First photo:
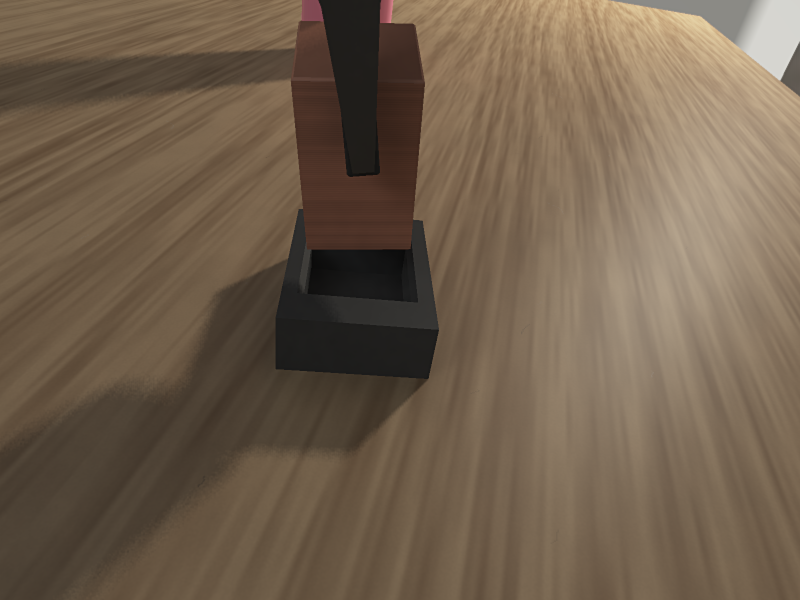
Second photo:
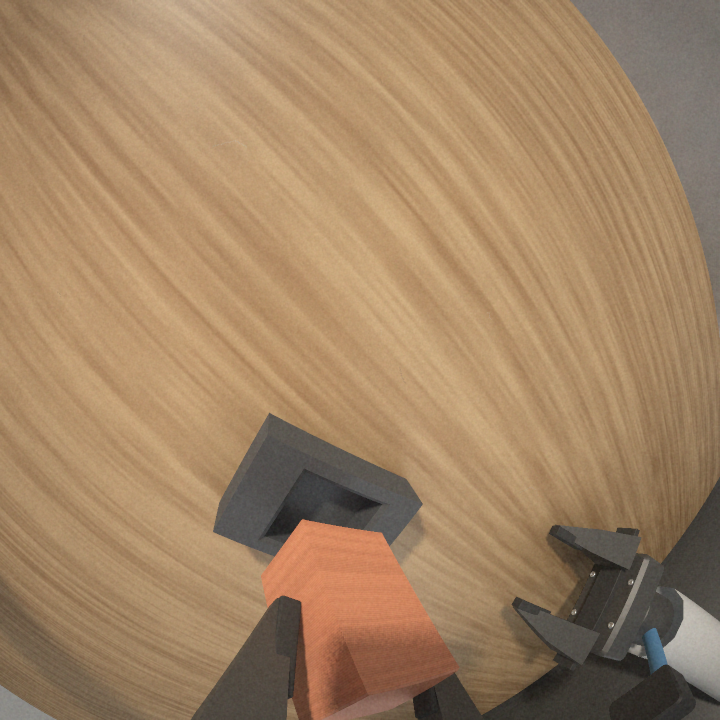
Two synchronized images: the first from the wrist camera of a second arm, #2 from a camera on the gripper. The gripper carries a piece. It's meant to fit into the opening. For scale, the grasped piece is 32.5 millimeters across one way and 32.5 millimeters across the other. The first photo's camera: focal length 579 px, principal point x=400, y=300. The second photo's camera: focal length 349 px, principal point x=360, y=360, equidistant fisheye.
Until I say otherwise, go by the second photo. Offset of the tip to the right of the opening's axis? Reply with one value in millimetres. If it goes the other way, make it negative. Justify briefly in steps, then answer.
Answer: Tip at x=320, y=554, opening at x=323, y=524
Gap along the axis ≈ 17.1 mm
Pushed straight in, it lands at x=315, y=525
Its miss has a component of 8.5 px left
Scale that way ≈ 2.54 px/mm
Offset = 8.5 / 2.54 = 3.3 mm
Answer: -3.3

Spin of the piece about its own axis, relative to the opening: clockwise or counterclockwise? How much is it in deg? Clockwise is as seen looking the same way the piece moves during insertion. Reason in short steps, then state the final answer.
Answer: Across its tip, its midline runs from x=281, y=548 to x=355, y=558
Matched to the opening, that would run from x=281, y=547 to x=354, y=559
So it's rolled about 2° counterclockwise
Answer: 2 degrees counterclockwise

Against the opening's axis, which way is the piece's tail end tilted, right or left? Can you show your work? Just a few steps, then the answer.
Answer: Tip at x=320, y=554
50 mm back along its center line: x=372, y=682
If it were straight, that would be at x=348, y=678
The difference has a component of 22.4 px right
At about 3.83 px/mm, that's 22.4 / 3.83 = 5.8 mm
Its tail end leans asin(5.8 / 50) = 7° that way, so its tip points left
Answer: Right

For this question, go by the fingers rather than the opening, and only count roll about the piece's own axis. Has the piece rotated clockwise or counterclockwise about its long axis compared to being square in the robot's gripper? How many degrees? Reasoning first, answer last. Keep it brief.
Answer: Across its tip, its midline runs from x=281, y=548 to x=355, y=558
Square in the fingers, that would run from x=280, y=549 to x=356, y=558
So it's rolled about 1° clockwise
Answer: 1 degree clockwise

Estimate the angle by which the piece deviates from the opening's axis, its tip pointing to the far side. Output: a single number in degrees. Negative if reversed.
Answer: -11

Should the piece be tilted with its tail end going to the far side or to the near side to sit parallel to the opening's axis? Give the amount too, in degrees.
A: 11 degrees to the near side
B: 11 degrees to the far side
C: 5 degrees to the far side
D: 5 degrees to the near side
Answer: A
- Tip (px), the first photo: x=358, y=217
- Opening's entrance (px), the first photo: x=359, y=264
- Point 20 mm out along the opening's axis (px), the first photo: x=364, y=213
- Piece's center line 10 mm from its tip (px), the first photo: x=358, y=193
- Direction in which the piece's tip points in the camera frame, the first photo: [-0.05, 0.66, 0.75]
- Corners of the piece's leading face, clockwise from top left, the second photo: x=302, y=519, x=378, y=532, x=335, y=580, x=262, y=573
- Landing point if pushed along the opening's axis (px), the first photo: x=354, y=260

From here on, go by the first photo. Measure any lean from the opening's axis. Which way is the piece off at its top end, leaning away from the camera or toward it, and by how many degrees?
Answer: Toward the camera, 12°

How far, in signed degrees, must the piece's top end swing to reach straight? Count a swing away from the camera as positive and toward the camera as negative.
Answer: +12°
